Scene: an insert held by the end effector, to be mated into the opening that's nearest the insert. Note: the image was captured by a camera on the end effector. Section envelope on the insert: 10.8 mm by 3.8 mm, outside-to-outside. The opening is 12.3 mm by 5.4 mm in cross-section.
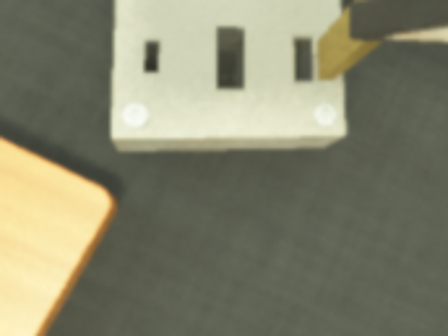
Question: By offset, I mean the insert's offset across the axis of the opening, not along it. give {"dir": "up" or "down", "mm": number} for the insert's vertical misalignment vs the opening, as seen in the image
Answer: {"dir": "down", "mm": 1.5}
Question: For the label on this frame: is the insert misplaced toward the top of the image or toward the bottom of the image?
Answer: Bottom
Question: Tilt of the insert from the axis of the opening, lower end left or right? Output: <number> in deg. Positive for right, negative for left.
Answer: -2
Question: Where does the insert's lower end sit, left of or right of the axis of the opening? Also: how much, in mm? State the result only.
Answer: right, 4.5 mm
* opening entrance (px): (304, 59)
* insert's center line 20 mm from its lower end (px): (343, 43)
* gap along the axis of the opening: 4.7 mm
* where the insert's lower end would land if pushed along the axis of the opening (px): (320, 65)
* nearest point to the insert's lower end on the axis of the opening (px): (307, 55)
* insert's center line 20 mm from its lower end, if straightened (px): (340, 43)
